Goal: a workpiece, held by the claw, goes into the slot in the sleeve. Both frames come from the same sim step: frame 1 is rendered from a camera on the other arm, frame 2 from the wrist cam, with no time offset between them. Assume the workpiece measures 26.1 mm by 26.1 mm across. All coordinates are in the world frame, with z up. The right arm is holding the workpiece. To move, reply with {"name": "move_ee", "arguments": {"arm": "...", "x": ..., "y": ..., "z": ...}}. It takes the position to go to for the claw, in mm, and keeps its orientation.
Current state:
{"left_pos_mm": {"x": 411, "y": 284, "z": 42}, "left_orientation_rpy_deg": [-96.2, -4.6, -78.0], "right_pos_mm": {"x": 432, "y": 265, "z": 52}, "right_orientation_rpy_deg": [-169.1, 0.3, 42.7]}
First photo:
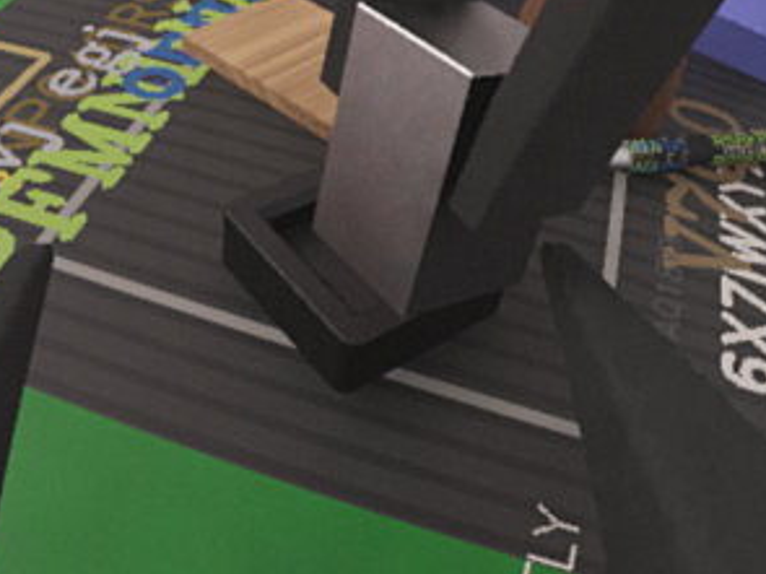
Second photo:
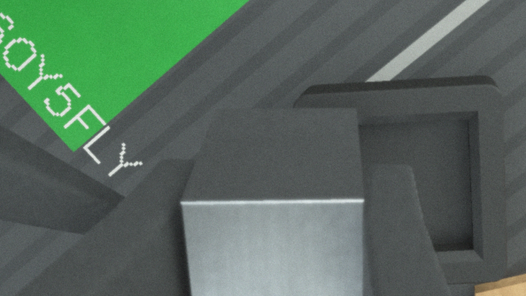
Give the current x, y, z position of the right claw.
{"x": 432, "y": 265, "z": 52}
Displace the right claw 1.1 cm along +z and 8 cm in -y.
{"name": "move_ee", "arguments": {"arm": "right", "x": 432, "y": 185, "z": 63}}
